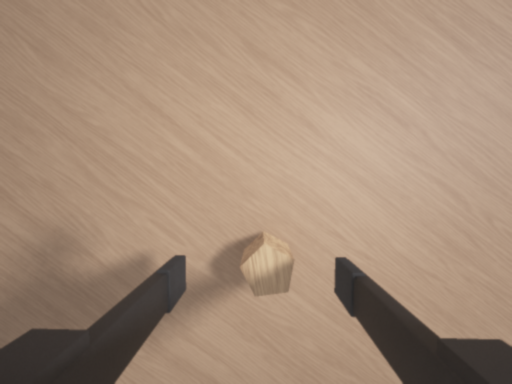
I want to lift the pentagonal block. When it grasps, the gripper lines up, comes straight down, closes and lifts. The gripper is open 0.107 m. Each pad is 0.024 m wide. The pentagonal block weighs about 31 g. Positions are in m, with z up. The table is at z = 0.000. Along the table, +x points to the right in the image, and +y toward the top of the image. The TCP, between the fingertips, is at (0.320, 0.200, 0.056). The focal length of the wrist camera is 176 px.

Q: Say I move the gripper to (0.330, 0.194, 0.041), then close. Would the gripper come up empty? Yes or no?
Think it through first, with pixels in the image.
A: Open fingertips: (205, 270) and (338, 272)
Their height above the table: 0.041 m
Way in: clear.
Between the pads: nothing. They close 0.003 m short of it.
Answer: Yes

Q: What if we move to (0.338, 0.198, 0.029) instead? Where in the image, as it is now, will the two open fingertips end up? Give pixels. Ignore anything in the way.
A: (219, 259) and (341, 261)

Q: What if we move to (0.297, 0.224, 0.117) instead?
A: (56, 291) and (340, 296)
